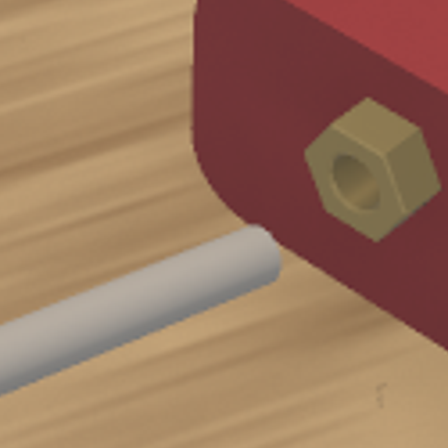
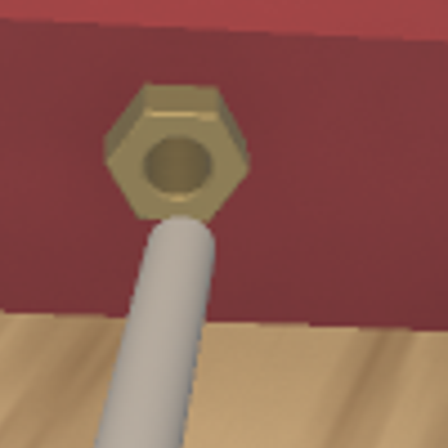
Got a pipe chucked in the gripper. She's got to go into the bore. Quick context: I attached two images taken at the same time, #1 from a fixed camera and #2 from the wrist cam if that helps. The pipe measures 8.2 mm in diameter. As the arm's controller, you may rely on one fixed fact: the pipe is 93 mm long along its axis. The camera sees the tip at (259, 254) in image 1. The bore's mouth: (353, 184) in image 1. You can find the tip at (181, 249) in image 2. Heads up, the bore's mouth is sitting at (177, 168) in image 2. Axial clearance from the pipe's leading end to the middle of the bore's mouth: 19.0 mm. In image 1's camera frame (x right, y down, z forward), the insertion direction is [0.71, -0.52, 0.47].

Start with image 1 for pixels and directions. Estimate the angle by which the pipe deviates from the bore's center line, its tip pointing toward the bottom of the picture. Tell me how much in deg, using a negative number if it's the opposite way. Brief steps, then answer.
Tip at (259, 254)
30 mm back along its center line: (87, 325)
If it were straight, that would be at (103, 373)
The difference has a component of 47.5 px toward the top of the picture
At about 7.9 px/mm, that's 47.5 / 7.9 = 6.0 mm
Its tail end leans asin(6.0 / 30) = 12° that way, so its tip points toward the bottom of the picture
=> +12
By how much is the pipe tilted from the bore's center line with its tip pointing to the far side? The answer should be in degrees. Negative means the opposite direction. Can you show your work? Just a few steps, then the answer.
If it were straight, the pipe would be seen about 56° from end-on
It's seen about 51° from end-on
Its tail end leans 56 - 51 = 5° to the near side, so its tip points to the far side
=> +5
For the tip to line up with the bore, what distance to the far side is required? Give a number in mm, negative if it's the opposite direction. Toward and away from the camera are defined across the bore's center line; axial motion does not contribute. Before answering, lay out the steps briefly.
Image 1: tip at (259, 254), bore at (353, 184)
Image 2: tip at (181, 249), bore at (177, 168)
Let g be the gap along the axis, d the offset away from image 1's camera, and s the offset downward in image 1
s ≈ 0.0 mm
In image 1 it looks 15.3 mm out along the axis: 0.81 g + 0.59 d = 15.3
In image 2 it looks 0.0 mm across the axis (right is positive): -0.64 d + 0.77 s = 0.0
Solving: g = 18.9 mm, d = 0.0 mm
=> 0.0
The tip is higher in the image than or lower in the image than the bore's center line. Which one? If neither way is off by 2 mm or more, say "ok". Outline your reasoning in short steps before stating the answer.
Tip at (259, 254), bore at (353, 184)
Gap along the axis ≈ 19.0 mm
Pushed straight in, it lands at (353, 184)
Its miss has a component of 0.4 px toward the top of the picture
Scale that way ≈ 7.41 px/mm
Offset = 0.4 / 7.41 = 0.1 mm
=> ok
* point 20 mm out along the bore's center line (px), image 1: (254, 258)
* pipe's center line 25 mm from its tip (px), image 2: (162, 333)
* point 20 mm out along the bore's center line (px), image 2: (181, 254)
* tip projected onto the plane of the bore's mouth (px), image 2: (177, 168)
